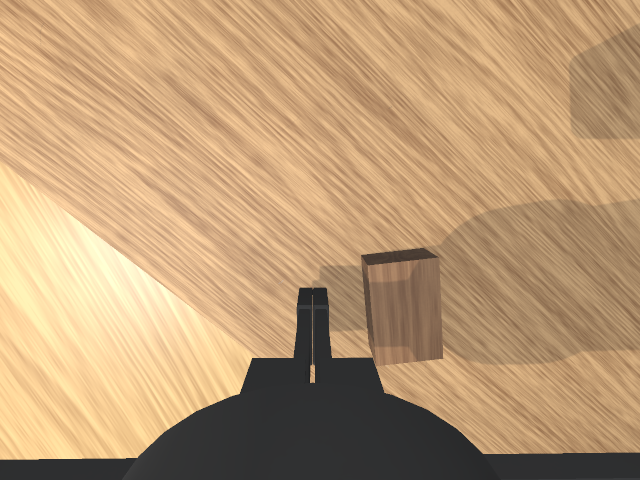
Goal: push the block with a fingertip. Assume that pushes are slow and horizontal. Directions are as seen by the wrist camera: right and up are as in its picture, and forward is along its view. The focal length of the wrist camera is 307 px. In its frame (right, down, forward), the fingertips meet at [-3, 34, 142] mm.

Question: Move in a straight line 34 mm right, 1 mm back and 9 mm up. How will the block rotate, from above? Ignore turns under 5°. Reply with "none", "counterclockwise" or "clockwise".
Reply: clockwise
